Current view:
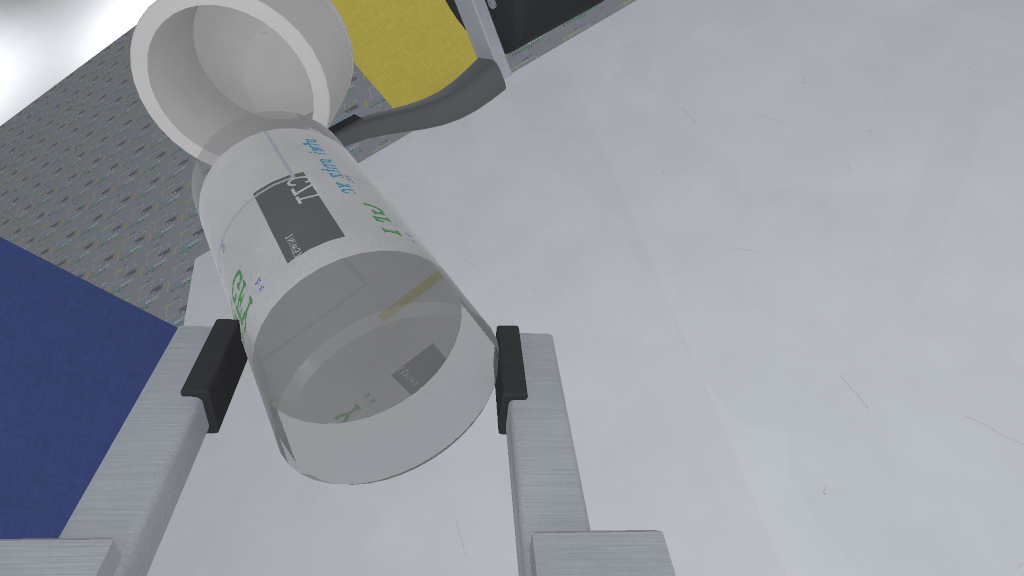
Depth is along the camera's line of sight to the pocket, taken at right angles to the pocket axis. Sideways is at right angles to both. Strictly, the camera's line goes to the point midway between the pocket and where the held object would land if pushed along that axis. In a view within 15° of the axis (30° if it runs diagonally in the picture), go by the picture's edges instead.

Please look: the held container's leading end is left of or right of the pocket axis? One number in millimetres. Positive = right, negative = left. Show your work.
Leading end at [275, 183], pocket at [232, 90]
Gap along the axis ≈ 34.5 mm
Pushed straight in, it lands at [301, 140]
Its miss has a component of 85.2 px right
Scale that way ≈ 2.91 px/mm
Offset = 85.2 / 2.91 = 29.3 mm
Final answer: 29.3
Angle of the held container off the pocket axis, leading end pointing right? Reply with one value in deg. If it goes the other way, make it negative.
-21
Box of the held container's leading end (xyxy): [197, 114, 344, 244]
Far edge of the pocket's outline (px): [195, 143]
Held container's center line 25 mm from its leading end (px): [294, 217]
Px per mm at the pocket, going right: 3.1
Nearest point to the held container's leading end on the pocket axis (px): [195, 129]
